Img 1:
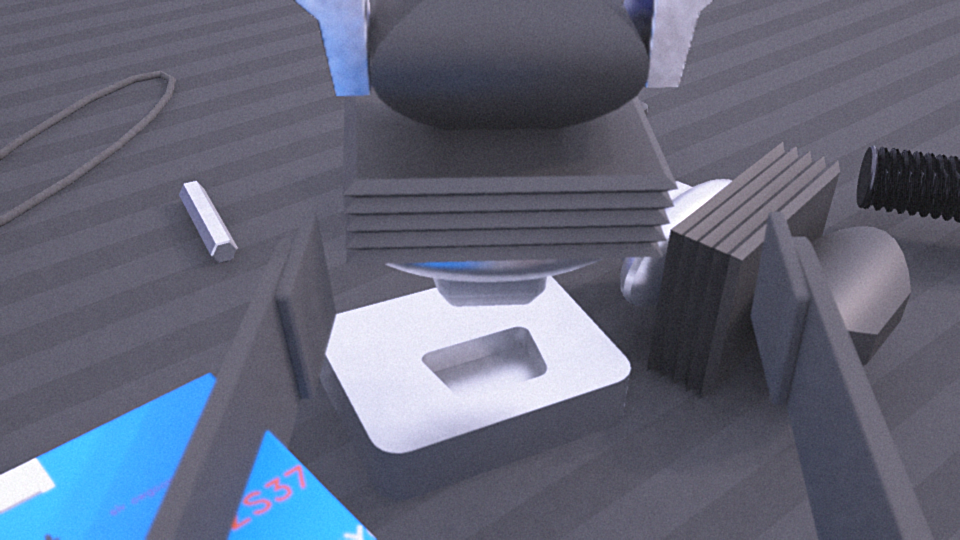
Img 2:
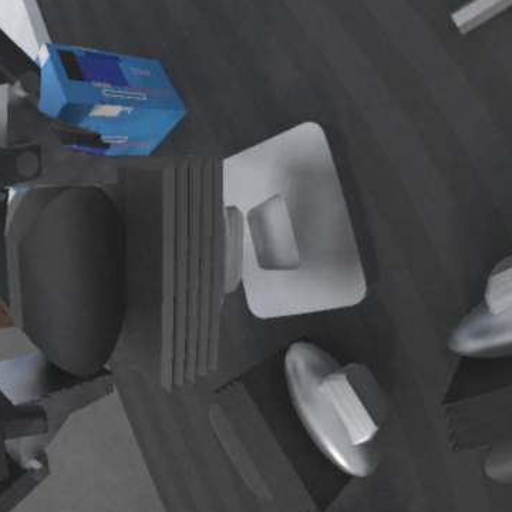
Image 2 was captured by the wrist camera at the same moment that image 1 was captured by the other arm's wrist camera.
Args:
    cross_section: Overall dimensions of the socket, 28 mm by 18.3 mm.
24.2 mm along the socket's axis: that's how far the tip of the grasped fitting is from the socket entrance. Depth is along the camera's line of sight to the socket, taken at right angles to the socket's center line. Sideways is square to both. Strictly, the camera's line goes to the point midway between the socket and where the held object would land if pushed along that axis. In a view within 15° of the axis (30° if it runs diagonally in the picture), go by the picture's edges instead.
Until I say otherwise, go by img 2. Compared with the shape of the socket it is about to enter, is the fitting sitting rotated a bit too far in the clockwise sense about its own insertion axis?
Yes

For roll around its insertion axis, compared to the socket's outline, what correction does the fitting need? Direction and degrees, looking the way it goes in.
Counterclockwise 20°

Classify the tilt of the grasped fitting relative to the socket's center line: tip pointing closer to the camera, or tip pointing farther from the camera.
closer

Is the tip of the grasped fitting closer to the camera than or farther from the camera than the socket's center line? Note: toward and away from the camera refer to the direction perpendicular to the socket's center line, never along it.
farther

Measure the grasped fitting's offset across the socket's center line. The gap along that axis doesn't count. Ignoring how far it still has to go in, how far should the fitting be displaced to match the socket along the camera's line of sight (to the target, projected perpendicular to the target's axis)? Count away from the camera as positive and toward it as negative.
-1.3 mm
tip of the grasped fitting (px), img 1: (487, 283)
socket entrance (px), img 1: (489, 362)
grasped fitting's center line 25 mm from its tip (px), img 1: (494, 188)
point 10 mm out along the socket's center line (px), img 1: (490, 328)
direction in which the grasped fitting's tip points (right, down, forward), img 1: [-0.05, 0.77, 0.64]
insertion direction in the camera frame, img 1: [-0.02, 0.82, 0.57]
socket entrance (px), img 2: (271, 236)
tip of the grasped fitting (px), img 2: (226, 243)
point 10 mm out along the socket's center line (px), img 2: (256, 240)
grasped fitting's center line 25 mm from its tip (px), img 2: (166, 257)
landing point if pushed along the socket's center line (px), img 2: (267, 232)
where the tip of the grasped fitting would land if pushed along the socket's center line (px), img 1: (484, 367)

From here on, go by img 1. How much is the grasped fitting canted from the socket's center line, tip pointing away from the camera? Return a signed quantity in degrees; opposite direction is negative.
+5

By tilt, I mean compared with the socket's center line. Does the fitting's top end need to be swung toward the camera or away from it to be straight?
The top end needs to be swung away from the camera.
